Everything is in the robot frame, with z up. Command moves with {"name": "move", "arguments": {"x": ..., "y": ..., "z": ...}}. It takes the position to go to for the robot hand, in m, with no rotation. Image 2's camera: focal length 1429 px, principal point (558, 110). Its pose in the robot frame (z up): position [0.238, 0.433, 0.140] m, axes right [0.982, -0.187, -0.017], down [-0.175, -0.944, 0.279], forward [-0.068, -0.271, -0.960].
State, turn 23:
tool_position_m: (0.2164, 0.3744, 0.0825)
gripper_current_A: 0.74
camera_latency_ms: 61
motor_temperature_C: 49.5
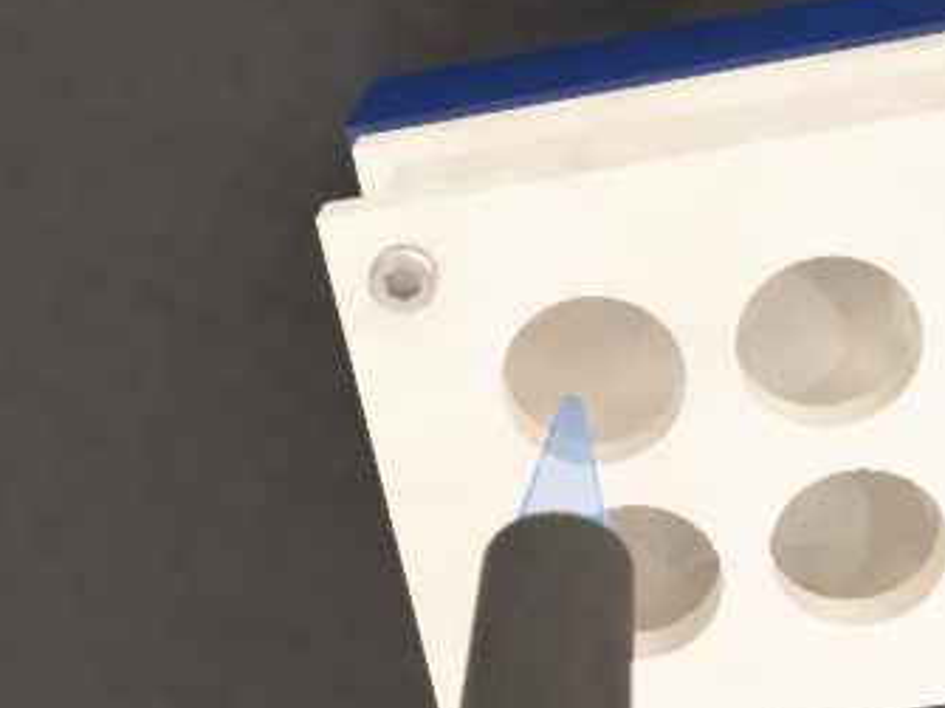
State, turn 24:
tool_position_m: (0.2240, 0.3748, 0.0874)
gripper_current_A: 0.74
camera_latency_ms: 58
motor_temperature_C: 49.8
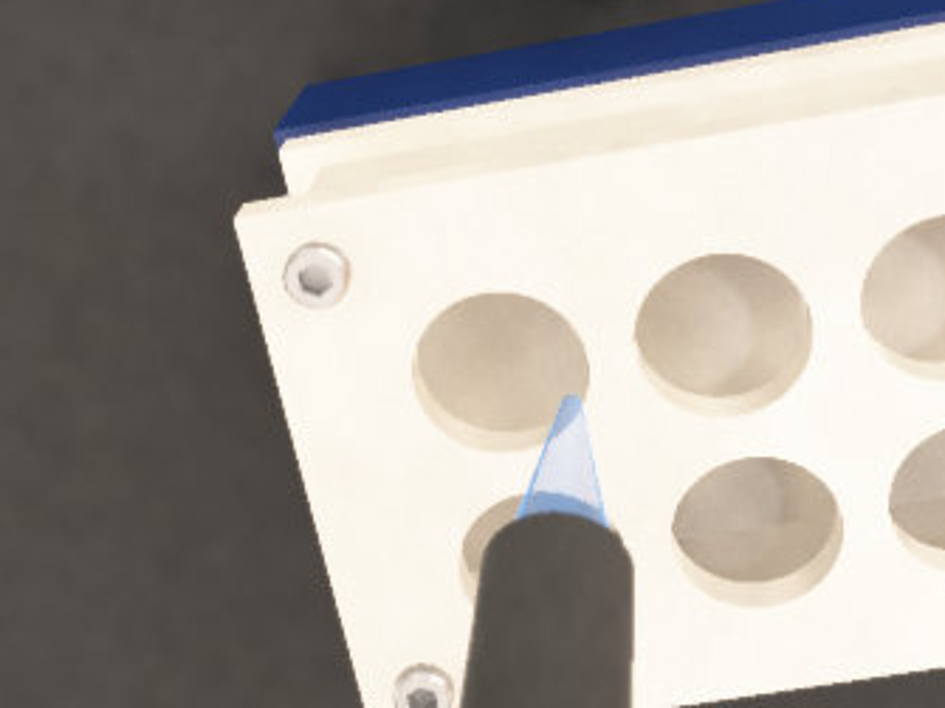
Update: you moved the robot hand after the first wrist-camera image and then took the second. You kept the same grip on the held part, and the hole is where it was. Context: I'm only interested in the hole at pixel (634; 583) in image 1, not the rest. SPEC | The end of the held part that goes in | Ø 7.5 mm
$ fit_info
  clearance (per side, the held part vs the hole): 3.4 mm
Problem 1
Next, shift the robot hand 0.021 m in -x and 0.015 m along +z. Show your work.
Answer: Now at (0.2240, 0.3748, 0.0874)
Move by (-0.0210, 0.0000, 0.0150)
x: 0.2240 - 0.0210 = 0.2030
y: 0.3748 + 0.0000 = 0.3748
z: 0.0874 + 0.0150 = 0.1024
Answer: {"name": "move", "arguments": {"x": 0.2030, "y": 0.3748, "z": 0.1024}}
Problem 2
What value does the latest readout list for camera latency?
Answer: 58 ms
